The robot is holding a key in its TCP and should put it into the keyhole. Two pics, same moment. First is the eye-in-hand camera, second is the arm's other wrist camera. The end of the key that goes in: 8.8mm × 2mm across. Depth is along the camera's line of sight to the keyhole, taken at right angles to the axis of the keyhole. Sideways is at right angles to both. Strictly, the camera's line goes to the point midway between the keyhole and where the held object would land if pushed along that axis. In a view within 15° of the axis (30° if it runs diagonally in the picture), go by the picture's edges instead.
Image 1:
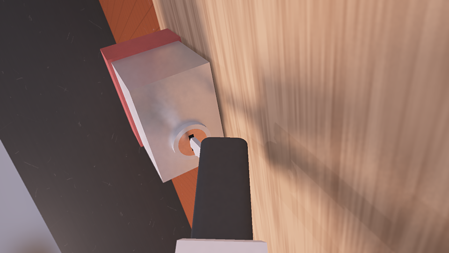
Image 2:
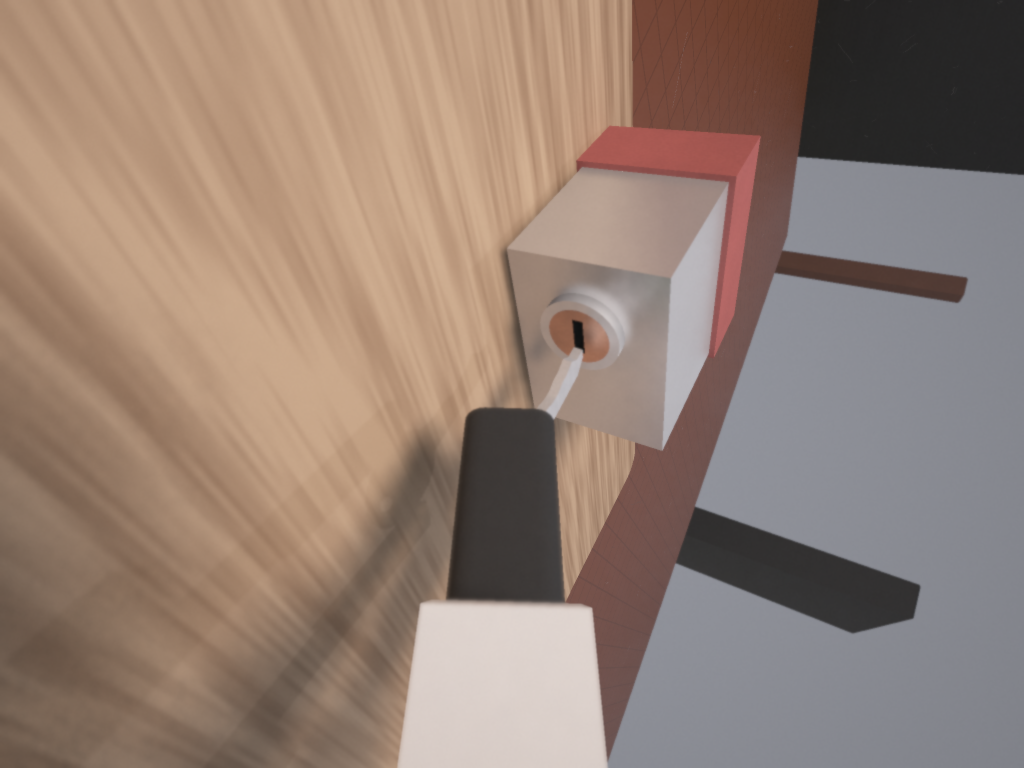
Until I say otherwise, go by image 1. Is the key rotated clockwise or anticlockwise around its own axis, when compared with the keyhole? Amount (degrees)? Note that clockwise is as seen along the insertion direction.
Clockwise, 6°
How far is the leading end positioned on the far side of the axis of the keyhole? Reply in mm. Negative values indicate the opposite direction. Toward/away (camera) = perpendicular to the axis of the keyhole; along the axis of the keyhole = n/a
-2.0
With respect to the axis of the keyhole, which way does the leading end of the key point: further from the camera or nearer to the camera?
Further
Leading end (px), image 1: [192, 143]
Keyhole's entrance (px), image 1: [192, 142]
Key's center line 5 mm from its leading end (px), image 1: [196, 147]
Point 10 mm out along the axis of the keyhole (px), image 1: [201, 153]
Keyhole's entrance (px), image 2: [578, 336]
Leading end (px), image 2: [578, 352]
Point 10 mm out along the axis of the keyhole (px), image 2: [558, 365]
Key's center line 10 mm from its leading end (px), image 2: [559, 386]
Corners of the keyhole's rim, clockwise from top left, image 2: [571, 319], [582, 321], [585, 353], [574, 351]
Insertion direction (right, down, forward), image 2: [0.49, -0.66, 0.56]
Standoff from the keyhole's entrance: 2.9 mm
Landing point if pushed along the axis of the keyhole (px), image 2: [583, 344]
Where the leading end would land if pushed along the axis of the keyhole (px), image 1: [189, 140]
